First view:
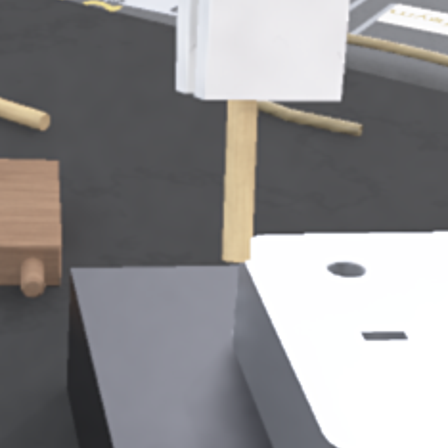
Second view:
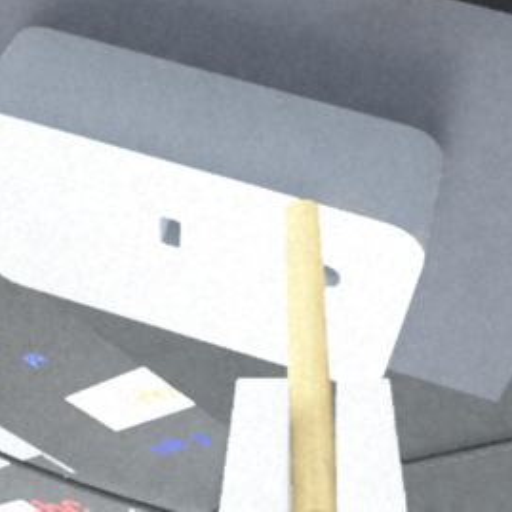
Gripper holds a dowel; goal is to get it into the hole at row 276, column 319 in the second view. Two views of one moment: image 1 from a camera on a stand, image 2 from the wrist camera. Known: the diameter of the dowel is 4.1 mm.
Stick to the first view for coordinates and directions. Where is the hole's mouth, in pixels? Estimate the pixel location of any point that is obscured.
(346, 268)
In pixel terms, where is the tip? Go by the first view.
(236, 259)
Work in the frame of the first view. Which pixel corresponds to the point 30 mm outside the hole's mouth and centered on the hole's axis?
(371, 70)
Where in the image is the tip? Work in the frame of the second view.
(301, 210)
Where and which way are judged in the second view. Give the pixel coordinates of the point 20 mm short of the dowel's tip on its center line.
(309, 385)
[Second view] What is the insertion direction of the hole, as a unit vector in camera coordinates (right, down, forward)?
[0.25, -0.65, 0.72]
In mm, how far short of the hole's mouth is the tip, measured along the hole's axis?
3.4 mm
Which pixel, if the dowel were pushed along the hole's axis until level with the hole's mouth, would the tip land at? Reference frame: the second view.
(309, 186)
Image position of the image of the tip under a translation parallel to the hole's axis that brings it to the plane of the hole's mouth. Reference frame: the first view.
(234, 281)
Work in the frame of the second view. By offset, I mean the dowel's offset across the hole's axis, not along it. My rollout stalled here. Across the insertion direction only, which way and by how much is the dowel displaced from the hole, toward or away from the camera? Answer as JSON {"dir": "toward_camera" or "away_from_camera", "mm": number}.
{"dir": "toward_camera", "mm": 16.9}
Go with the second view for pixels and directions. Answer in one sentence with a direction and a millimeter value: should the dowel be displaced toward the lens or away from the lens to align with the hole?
It should be displaced 16.9 mm away from the lens.
